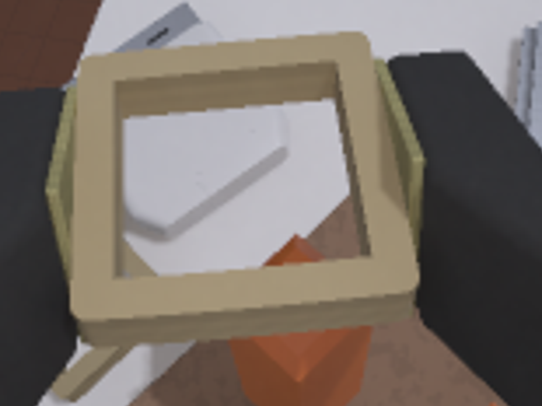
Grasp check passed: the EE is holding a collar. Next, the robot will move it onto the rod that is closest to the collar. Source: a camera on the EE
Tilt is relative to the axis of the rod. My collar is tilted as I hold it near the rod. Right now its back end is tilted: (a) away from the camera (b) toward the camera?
a

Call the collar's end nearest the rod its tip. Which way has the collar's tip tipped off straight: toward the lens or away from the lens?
Toward the lens, by 6°.

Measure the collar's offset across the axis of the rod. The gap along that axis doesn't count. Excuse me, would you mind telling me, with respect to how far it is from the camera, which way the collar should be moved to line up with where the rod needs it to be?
Nearer the camera

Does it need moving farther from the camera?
No.

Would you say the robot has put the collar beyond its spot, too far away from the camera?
Yes

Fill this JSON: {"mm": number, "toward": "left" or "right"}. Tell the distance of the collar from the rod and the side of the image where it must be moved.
{"mm": 5.2, "toward": "right"}

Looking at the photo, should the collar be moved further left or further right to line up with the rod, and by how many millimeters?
Further right, 5.2 mm

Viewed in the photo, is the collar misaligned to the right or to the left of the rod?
Left
